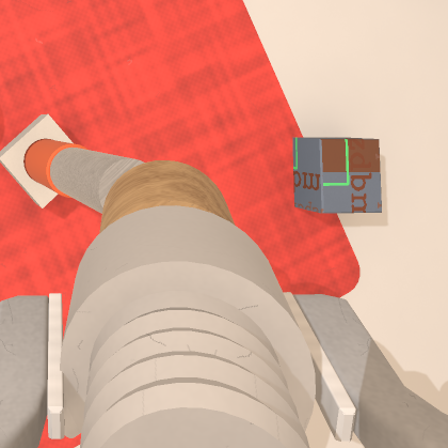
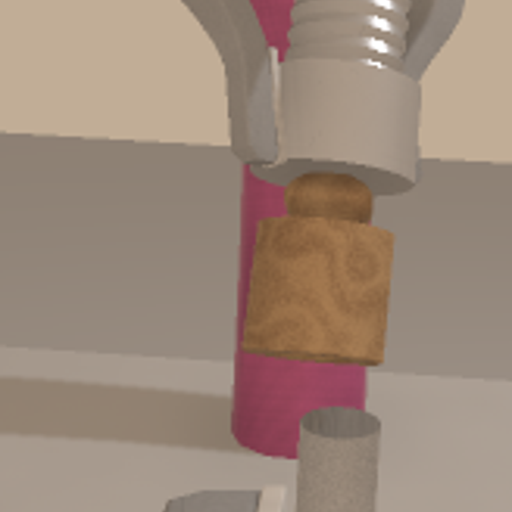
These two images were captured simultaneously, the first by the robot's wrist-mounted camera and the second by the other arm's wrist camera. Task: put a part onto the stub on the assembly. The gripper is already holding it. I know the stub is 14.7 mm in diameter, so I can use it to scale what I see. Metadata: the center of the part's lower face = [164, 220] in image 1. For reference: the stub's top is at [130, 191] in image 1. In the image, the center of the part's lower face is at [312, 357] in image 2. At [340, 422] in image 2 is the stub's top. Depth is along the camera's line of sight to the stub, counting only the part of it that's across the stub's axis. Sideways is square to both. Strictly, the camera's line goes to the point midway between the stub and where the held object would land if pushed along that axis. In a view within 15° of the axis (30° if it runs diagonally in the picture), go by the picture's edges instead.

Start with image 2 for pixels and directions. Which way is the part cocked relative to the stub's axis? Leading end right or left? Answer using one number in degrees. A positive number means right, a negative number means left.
-3
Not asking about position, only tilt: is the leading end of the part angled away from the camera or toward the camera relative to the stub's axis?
Toward
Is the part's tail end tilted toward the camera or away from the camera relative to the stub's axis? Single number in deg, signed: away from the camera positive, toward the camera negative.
+23
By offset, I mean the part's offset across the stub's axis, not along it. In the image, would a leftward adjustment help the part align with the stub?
No
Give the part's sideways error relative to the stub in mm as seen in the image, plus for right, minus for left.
-5.7 mm
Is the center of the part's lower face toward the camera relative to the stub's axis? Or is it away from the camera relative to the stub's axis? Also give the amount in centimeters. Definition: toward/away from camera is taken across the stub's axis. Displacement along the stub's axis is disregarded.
Away, 0.05 cm
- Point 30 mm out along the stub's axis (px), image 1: [184, 211]
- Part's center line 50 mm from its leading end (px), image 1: [182, 368]
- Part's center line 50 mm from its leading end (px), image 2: [341, 94]
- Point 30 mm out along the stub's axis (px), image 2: [348, 261]
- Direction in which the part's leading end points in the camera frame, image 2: [-0.09, 0.94, -0.32]
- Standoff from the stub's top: 1.17 cm
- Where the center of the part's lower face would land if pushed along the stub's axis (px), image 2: [309, 420]
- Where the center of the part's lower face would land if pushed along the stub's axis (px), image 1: [145, 211]
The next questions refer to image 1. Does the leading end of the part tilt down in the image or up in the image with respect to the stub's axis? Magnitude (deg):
Up, 19°
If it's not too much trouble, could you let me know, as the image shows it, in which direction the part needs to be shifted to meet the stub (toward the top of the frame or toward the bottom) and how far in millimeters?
Toward the top of the frame, 2.9 mm
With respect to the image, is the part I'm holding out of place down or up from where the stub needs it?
down
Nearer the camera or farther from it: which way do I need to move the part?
Nearer the camera.
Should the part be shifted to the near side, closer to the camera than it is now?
Yes
